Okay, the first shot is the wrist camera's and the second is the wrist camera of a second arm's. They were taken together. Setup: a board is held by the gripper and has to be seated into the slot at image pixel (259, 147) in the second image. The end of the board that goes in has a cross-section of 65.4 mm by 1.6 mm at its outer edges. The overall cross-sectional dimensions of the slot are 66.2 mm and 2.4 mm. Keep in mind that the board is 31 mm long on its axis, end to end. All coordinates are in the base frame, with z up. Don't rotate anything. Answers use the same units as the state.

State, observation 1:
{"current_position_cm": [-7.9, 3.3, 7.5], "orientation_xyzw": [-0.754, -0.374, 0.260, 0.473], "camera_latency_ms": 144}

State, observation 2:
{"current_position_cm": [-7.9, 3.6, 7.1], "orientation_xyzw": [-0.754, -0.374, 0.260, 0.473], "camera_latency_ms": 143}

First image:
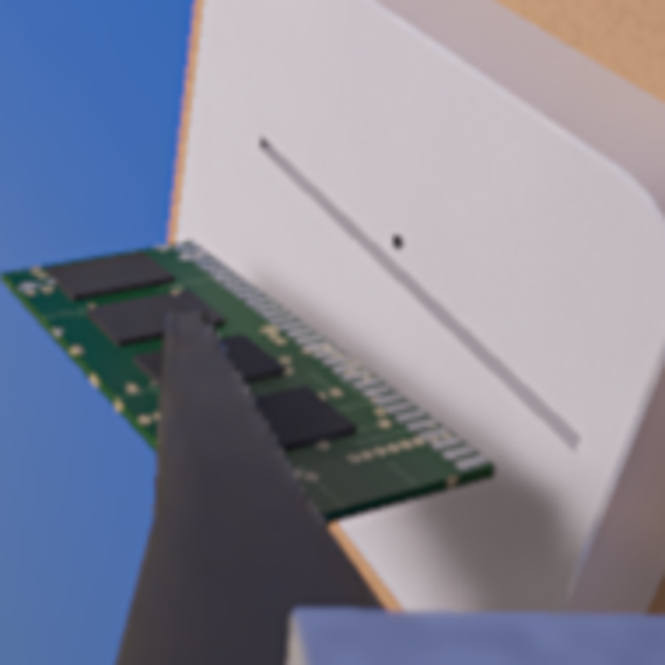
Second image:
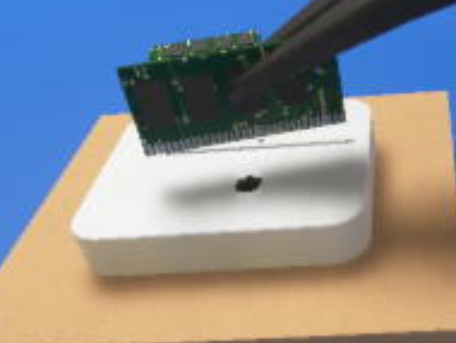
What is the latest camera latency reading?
143 ms
